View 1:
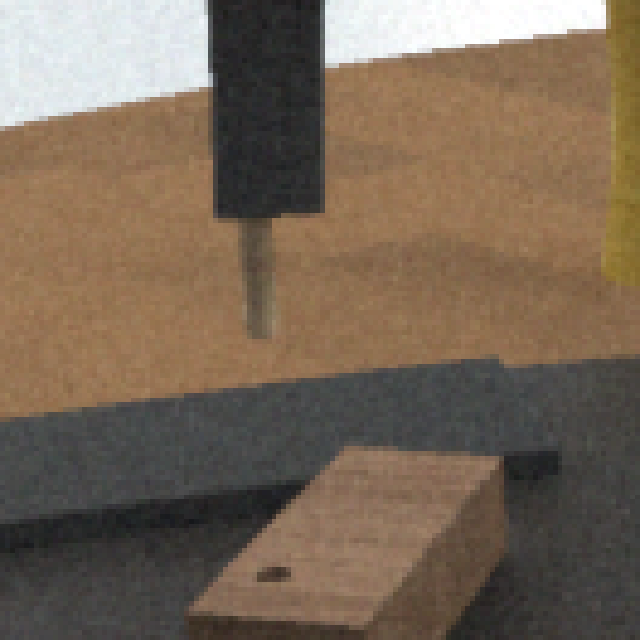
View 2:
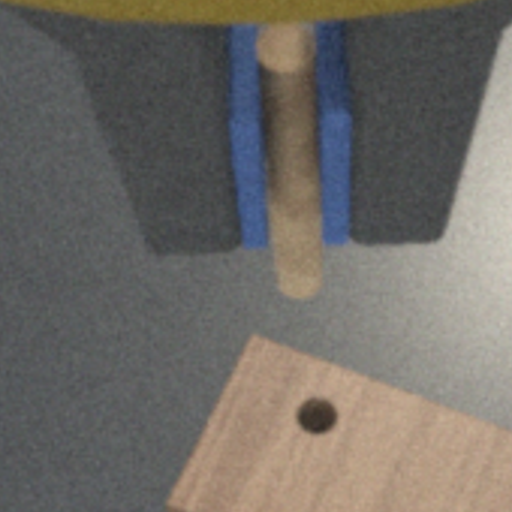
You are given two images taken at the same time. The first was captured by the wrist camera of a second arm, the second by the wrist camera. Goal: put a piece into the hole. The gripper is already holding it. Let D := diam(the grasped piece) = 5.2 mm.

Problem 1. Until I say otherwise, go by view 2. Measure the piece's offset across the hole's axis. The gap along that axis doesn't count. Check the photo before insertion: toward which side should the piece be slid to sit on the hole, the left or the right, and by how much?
The right, 1.6 mm

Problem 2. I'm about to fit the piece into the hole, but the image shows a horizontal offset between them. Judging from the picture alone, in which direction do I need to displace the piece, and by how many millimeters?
Right, 1.6 mm.

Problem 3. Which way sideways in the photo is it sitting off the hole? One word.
left

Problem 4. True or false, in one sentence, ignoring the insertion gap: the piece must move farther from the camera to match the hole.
True, it must move farther from the camera.

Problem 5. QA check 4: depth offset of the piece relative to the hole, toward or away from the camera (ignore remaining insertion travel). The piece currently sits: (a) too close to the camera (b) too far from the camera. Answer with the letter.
a

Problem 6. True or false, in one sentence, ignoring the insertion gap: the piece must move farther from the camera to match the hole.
True, it must move farther from the camera.
